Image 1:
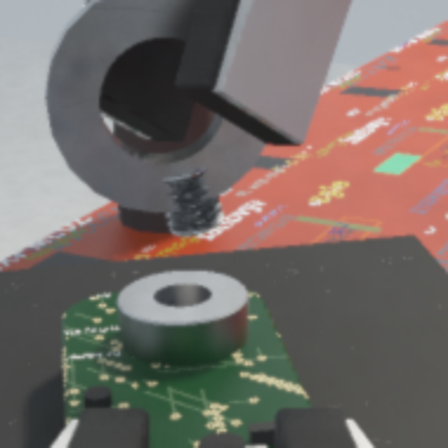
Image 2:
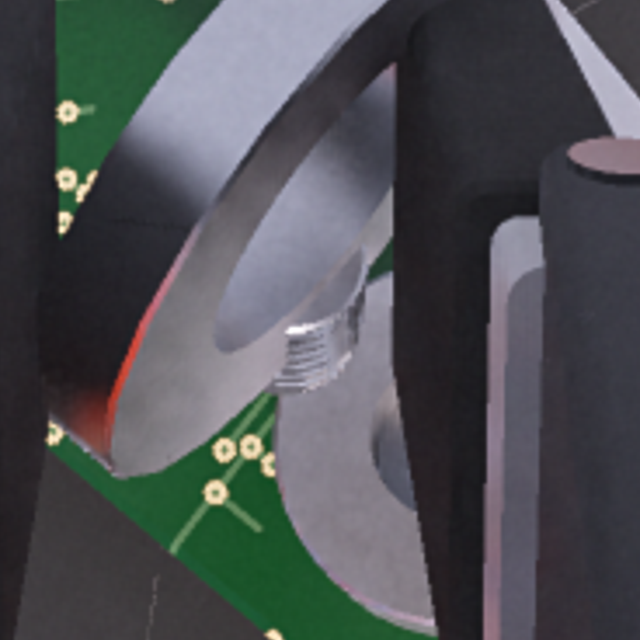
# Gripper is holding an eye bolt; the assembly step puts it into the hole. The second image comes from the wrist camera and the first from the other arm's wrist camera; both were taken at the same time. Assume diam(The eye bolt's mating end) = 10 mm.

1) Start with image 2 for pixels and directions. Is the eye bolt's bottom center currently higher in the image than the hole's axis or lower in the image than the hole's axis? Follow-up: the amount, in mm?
higher, 5 mm
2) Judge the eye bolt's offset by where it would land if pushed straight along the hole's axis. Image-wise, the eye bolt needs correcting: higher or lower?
Lower
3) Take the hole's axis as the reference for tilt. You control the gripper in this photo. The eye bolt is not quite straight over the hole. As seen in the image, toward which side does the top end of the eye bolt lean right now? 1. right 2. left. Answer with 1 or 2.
1
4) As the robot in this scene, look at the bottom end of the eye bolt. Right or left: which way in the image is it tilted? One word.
left
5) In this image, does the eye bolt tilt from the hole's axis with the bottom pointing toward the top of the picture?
no
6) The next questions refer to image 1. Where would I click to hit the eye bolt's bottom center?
(198, 225)
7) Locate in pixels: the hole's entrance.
(182, 295)
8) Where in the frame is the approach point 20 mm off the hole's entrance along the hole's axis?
(177, 194)
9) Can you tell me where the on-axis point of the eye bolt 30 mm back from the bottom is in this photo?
(150, 60)
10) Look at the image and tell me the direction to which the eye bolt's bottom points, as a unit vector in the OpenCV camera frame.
[0.25, 0.86, 0.44]
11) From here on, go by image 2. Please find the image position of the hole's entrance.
(450, 438)
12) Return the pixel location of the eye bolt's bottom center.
(283, 323)
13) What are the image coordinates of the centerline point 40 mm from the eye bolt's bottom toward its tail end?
(300, 24)
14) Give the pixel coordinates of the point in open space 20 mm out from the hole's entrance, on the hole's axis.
(432, 385)
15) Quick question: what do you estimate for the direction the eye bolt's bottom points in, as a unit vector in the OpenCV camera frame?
[0.00, 0.56, 0.83]
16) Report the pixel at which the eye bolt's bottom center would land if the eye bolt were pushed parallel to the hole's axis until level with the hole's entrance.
(313, 374)
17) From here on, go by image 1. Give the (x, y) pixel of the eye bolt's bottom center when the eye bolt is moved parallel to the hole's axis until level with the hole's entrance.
(202, 316)
